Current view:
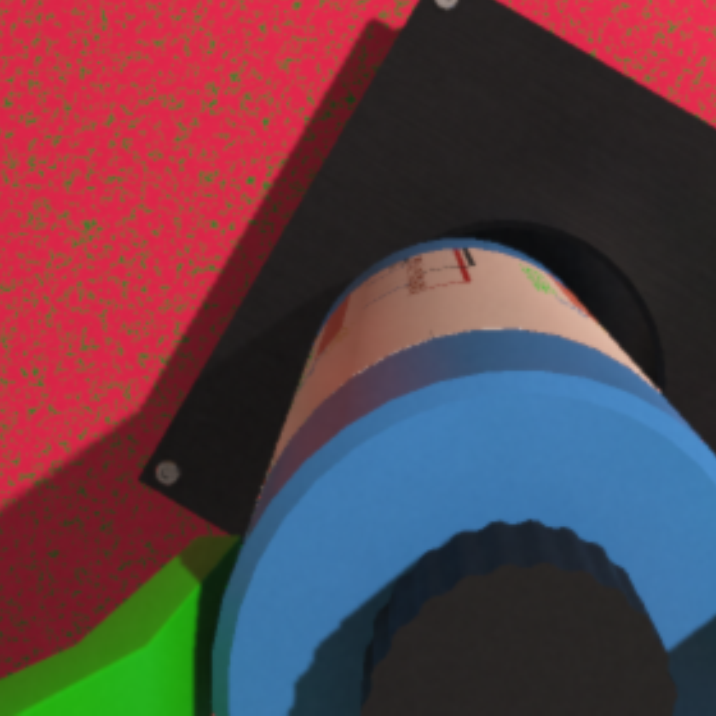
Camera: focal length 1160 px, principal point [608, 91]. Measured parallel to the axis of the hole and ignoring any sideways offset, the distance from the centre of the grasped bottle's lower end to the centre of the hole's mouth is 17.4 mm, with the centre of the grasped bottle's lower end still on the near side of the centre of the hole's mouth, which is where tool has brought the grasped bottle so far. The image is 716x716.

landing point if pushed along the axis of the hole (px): [465, 364]
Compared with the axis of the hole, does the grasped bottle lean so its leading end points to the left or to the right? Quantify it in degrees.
11° left
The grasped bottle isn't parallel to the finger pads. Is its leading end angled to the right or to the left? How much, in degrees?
11° left
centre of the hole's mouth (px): [505, 380]
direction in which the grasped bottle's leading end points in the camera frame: [-0.18, 0.01, 0.98]
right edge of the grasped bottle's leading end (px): [587, 375]
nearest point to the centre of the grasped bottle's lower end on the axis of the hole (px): [497, 398]
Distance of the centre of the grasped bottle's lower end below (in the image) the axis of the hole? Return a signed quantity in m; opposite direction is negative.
-0.0037
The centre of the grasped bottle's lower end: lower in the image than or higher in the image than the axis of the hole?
higher
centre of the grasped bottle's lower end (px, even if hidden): [455, 381]
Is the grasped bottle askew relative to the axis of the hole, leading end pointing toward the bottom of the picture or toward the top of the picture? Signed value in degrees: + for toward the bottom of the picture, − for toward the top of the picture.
-1
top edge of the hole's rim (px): [505, 228]
